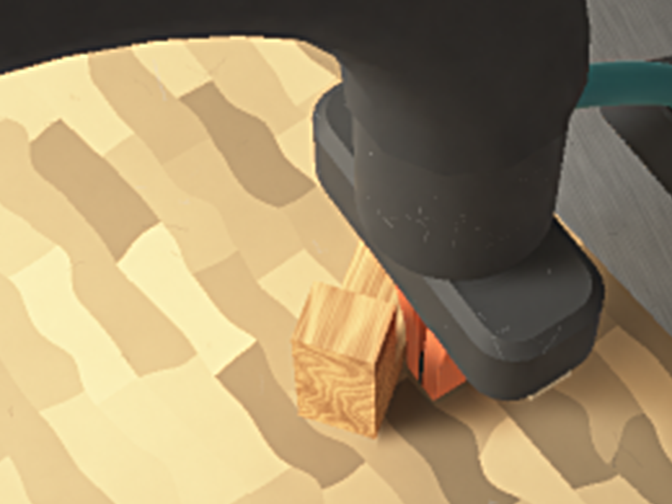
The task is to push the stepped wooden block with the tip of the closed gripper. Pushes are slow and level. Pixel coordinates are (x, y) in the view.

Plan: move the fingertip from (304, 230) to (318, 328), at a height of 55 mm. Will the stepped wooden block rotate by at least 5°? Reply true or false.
true
